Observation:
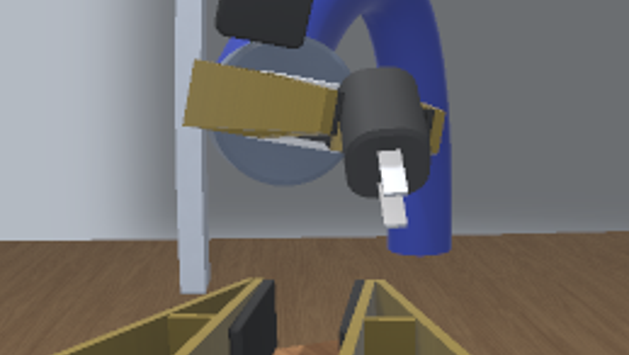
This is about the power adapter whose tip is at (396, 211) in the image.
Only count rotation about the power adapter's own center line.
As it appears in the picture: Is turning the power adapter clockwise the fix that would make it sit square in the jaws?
yes

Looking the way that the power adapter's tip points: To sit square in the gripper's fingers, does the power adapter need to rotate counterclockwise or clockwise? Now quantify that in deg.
counterclockwise, 19.0°

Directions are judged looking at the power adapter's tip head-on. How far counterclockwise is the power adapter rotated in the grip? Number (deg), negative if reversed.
19.0

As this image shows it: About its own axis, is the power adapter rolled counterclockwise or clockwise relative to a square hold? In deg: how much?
counterclockwise, 19.0°
